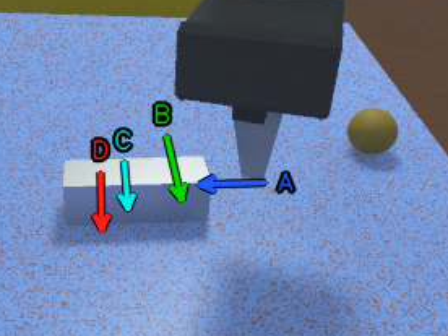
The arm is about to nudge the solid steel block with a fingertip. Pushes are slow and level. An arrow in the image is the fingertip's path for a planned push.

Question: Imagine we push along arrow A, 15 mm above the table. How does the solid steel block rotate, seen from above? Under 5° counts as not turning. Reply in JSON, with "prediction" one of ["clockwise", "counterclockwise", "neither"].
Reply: {"prediction": "neither"}
